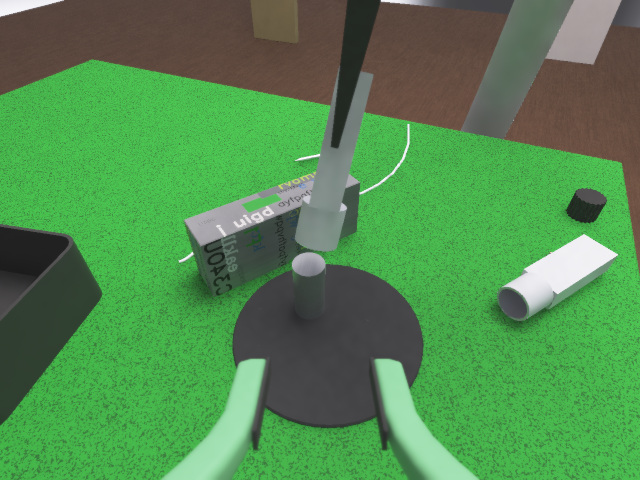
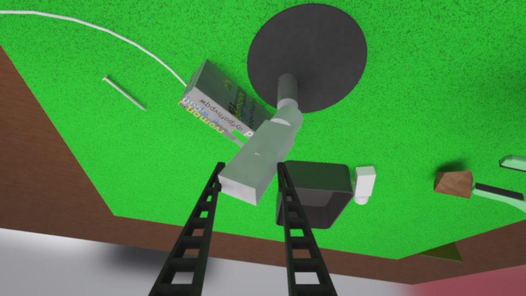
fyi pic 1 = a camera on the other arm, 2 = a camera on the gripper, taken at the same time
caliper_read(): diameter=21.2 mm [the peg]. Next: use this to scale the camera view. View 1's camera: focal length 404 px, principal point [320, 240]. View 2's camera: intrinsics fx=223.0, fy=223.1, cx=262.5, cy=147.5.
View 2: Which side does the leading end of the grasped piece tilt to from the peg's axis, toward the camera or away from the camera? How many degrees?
Away, 12°

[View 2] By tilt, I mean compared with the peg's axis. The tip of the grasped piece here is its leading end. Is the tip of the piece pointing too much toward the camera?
No

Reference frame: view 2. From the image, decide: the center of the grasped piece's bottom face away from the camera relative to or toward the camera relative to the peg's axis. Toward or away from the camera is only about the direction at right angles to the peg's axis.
Toward

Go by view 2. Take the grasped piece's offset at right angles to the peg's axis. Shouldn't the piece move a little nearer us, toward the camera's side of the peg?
No

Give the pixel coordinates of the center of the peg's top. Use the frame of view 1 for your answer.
[308, 264]

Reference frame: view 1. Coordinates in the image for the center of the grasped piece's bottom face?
[315, 242]

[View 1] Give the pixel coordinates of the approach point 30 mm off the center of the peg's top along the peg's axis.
[307, 228]

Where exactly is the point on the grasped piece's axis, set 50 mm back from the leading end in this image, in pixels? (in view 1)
[335, 159]

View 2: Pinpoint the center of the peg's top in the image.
[287, 106]

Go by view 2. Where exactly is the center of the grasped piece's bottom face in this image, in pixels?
[290, 117]

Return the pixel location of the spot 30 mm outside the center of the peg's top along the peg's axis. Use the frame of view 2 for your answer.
[287, 127]

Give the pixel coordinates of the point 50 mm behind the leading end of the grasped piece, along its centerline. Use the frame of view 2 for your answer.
[267, 148]

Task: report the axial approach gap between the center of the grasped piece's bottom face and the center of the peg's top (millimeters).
21 mm

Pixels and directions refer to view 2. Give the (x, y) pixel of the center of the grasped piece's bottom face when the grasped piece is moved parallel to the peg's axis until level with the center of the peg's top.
[289, 102]

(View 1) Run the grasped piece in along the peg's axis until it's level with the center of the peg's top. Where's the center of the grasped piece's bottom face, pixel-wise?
[316, 267]

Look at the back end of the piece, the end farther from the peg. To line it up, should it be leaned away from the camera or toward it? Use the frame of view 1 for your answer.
Toward it
